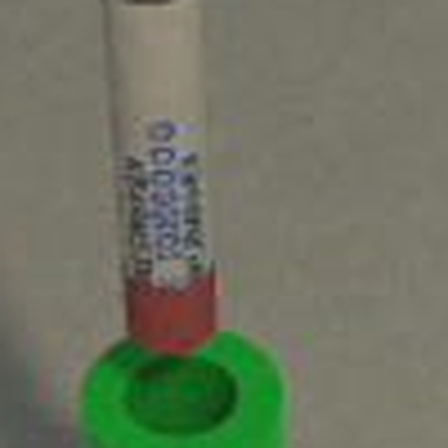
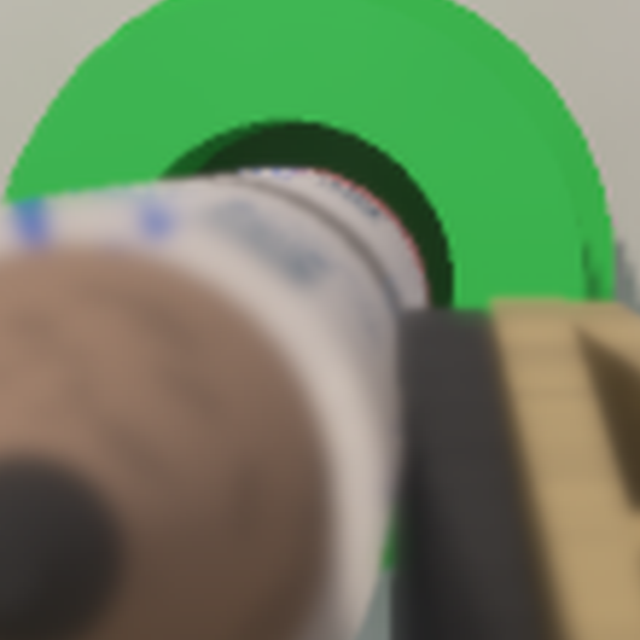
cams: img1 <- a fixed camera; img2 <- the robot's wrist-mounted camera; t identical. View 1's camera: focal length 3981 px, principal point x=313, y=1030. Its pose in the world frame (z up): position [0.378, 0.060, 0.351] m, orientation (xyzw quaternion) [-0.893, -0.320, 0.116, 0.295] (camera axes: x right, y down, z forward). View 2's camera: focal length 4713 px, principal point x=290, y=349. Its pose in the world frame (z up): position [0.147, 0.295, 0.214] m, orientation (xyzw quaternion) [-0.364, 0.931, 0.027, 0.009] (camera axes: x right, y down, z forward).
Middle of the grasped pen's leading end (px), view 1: x=171, y=328
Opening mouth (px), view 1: x=180, y=395
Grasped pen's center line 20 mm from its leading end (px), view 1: x=163, y=193
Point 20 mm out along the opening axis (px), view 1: x=172, y=264
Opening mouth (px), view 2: x=285, y=288
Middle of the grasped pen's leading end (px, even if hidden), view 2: x=290, y=306
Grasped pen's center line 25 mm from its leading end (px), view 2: x=261, y=333
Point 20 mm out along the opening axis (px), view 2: x=264, y=306
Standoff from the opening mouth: 10.1 mm
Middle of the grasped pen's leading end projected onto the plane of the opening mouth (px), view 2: x=300, y=297
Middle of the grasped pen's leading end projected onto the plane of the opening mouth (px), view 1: x=176, y=393
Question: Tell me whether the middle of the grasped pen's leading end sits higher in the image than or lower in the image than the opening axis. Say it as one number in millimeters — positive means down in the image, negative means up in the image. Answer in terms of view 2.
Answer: 0.3
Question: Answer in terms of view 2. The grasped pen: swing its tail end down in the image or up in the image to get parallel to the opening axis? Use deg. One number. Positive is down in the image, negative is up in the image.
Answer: 0.0
